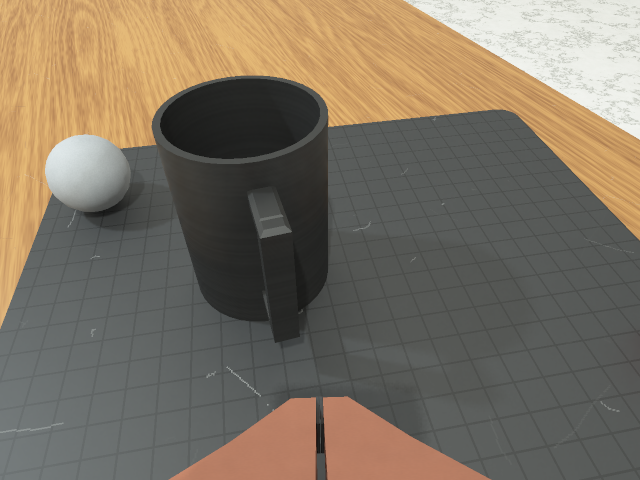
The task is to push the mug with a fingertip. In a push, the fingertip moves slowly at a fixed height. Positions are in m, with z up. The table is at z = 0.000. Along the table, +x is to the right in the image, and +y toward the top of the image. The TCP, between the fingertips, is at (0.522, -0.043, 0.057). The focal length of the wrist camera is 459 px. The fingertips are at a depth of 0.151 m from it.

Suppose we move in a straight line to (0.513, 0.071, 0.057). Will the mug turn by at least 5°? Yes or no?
Yes

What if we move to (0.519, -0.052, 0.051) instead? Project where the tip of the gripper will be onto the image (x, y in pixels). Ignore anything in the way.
(310, 446)

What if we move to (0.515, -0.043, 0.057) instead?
(298, 409)

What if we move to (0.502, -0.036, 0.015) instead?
(272, 443)

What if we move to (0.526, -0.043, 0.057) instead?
(333, 409)
